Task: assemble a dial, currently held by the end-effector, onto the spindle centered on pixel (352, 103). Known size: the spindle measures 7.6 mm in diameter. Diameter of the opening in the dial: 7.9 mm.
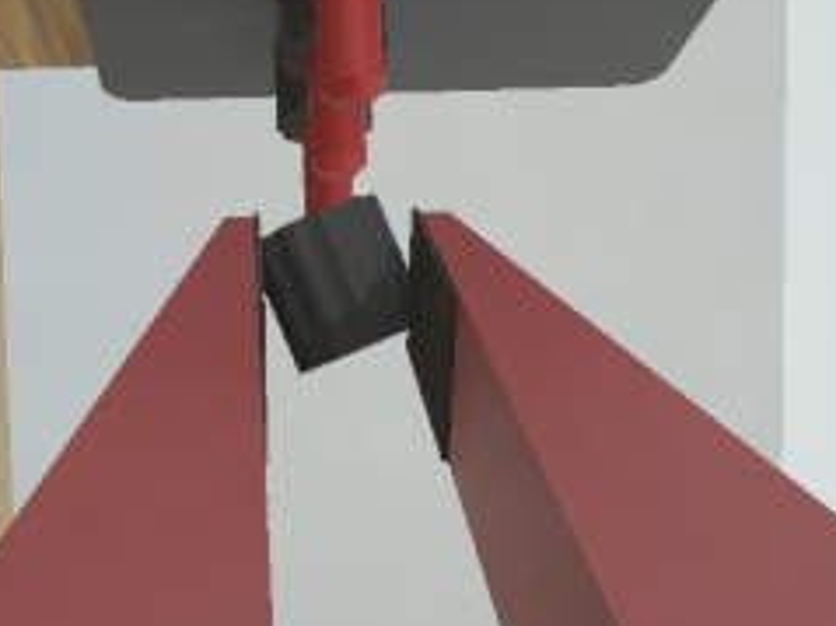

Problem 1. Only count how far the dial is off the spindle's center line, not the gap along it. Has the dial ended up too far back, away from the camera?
No
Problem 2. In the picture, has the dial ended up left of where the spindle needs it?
Yes
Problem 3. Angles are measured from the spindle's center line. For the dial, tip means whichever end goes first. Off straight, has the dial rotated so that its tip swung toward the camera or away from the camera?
Toward the camera
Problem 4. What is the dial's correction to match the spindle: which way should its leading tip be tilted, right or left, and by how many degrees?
Right, 20 degrees
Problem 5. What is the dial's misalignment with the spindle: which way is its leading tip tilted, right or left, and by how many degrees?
Left, 20 degrees
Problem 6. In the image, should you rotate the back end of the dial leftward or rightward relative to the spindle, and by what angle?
Leftward, 20°
